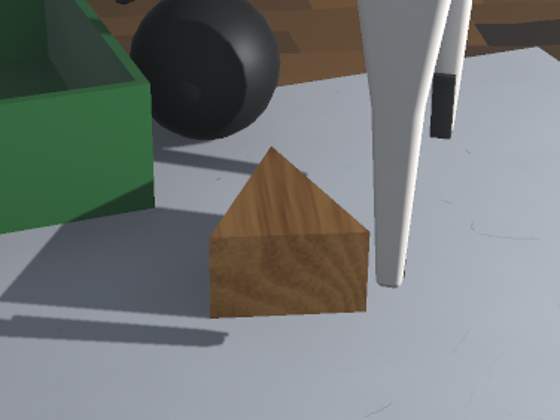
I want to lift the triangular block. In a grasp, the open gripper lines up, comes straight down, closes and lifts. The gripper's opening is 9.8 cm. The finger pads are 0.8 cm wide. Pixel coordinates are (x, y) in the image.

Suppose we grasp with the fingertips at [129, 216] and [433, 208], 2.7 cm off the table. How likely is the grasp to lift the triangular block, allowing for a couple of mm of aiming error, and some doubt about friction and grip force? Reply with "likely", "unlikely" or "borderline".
borderline
